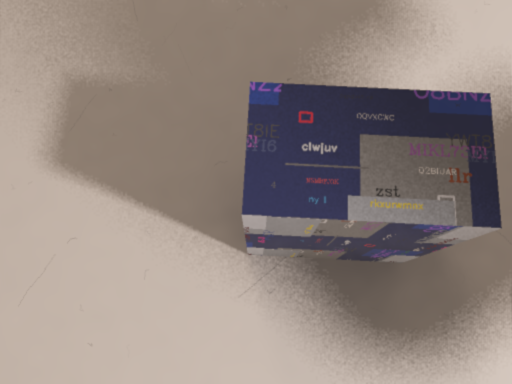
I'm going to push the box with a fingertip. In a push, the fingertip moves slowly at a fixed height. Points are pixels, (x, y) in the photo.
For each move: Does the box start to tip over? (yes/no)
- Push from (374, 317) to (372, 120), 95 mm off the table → yes
